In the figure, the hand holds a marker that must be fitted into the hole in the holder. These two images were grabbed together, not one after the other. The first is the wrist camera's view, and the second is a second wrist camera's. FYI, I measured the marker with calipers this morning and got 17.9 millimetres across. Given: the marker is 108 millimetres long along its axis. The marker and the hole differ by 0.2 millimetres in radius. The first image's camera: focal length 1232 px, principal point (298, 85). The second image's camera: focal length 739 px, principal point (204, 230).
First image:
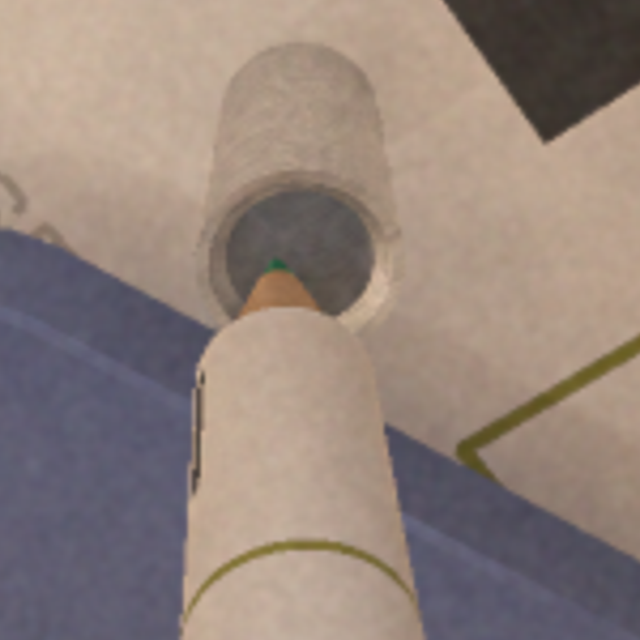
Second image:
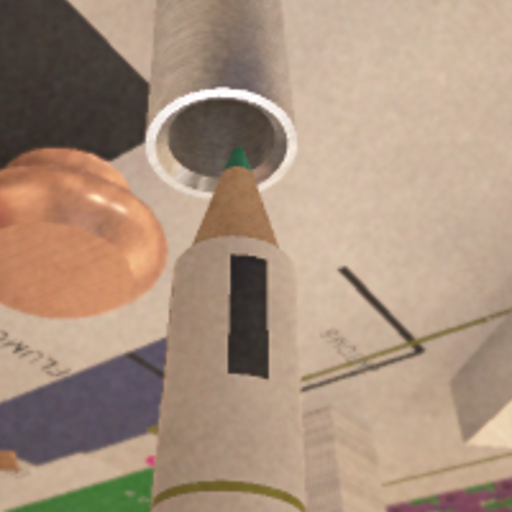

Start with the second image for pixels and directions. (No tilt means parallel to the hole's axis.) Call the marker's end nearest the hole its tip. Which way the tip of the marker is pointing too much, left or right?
It points too much to the right.
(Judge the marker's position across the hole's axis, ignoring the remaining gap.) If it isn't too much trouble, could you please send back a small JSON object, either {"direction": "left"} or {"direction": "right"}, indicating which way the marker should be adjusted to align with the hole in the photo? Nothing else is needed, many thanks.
{"direction": "left"}
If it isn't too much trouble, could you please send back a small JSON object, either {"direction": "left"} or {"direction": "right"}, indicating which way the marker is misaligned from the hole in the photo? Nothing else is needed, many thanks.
{"direction": "right"}
